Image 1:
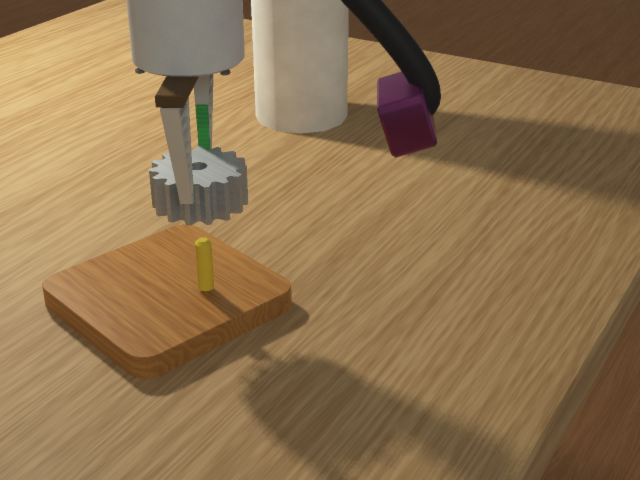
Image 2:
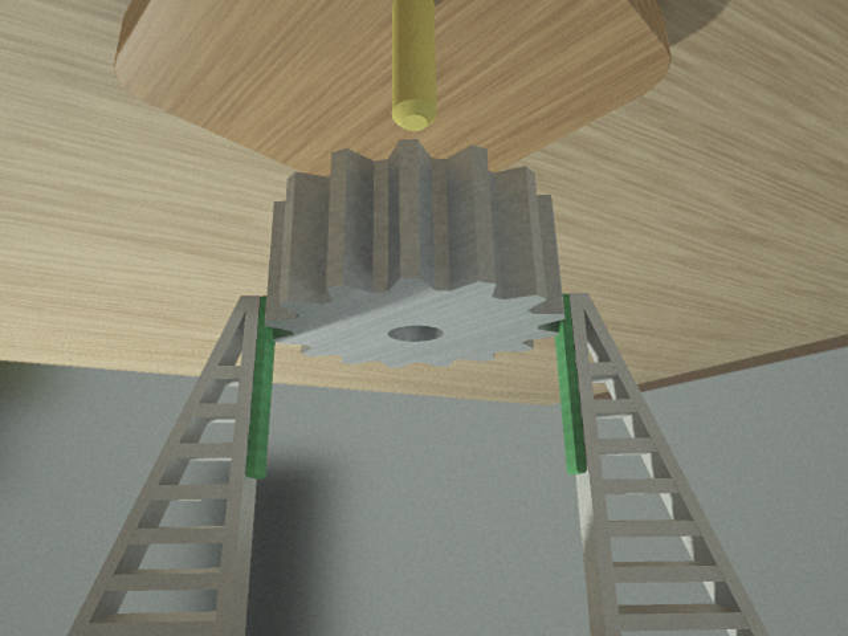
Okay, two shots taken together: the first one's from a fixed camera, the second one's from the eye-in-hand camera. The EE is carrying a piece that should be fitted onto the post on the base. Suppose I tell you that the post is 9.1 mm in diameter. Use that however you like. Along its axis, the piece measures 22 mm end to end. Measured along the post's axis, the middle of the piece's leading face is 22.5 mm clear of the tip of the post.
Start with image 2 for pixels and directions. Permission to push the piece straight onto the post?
Yes. It's lined up and straight, so slide it straight on.
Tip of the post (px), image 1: (202, 239)
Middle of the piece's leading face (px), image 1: (200, 202)
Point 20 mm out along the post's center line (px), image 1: (200, 207)
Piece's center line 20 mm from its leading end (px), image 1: (198, 168)
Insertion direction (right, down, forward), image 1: [0.01, 0.87, 0.49]
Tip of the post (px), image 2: (414, 123)
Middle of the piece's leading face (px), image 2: (413, 223)
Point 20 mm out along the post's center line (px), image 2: (415, 211)
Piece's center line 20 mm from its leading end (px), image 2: (415, 325)
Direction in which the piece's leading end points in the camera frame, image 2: [-0.02, -0.95, 0.32]
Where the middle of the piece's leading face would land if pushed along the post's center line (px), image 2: (413, 123)
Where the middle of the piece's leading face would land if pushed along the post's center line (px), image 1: (203, 239)
